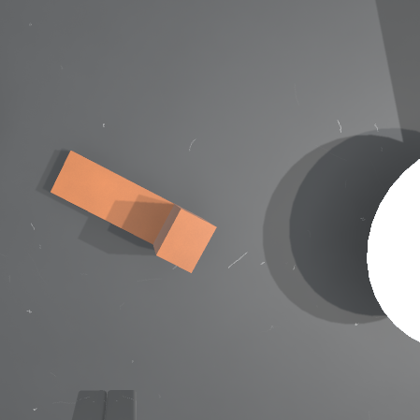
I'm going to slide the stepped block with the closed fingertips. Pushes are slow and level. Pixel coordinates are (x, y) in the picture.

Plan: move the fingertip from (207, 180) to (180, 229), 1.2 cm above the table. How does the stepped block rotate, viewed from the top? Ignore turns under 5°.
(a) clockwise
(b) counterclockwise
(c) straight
a
